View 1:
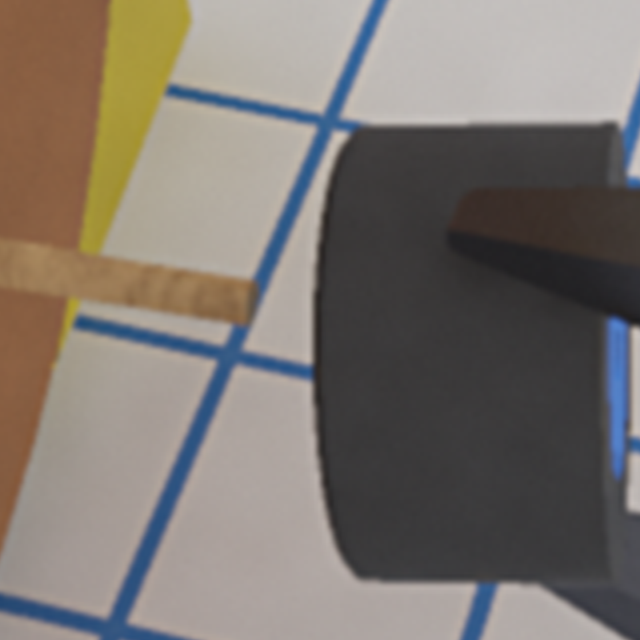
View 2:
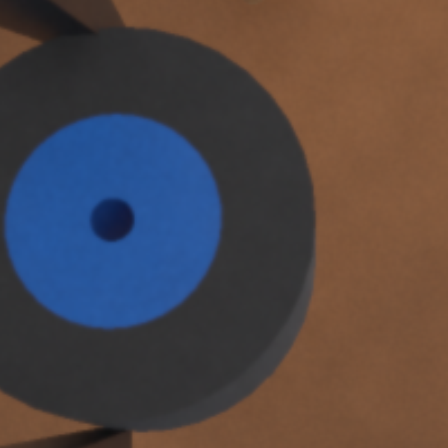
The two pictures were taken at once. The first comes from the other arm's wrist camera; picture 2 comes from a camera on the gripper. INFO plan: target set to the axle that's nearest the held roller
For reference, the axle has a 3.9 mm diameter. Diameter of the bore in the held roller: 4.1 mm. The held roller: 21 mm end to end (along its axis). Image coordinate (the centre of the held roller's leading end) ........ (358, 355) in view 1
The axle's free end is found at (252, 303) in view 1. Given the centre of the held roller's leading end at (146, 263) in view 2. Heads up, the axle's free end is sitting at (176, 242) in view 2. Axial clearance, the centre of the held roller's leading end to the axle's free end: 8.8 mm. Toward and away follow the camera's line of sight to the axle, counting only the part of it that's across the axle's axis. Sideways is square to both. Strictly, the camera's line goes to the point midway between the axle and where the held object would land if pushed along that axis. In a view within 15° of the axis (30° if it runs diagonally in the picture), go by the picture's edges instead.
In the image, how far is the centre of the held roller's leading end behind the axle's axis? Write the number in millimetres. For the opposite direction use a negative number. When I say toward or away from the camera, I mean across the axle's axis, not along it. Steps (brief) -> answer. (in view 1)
View 1: leading end at (358, 355), axle at (252, 303)
View 2: leading end at (146, 263), axle at (176, 242)
Let g be the gap along the axis, d the offset away from view 1's camera, and s the offset downward in view 1
s ≈ 2.8 mm
In view 1 it looks 9.1 mm out along the axis: 0.97 g + 0.25 d = 9.1
In view 2 it looks 2.0 mm out along the axis: 0.28 g - 0.82 d + 0.49 s = 2.0
Solving: g = 8.8 mm, d = 2.2 mm
Answer: 2.2

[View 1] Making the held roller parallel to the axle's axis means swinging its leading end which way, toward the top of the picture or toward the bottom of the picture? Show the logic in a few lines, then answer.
Leading end at (358, 355)
20 mm back along its center line: (603, 355)
If it were straight, that would be at (599, 394)
The difference has a component of 39.7 px toward the top of the picture
At about 12.47 px/mm, that's 39.7 / 12.47 = 3.2 mm
Its rear end leans asin(3.2 / 20) = 9° that way, so its leading end points toward the bottom of the picture
Answer: up
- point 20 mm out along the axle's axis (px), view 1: (494, 342)
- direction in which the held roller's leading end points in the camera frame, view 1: [-0.99, -0.01, 0.12]
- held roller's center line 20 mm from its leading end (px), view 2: (114, 222)
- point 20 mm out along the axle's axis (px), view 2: (125, 217)
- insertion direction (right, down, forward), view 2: [0.23, 0.06, 0.97]
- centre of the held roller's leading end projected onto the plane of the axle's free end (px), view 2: (167, 271)
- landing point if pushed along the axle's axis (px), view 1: (254, 338)
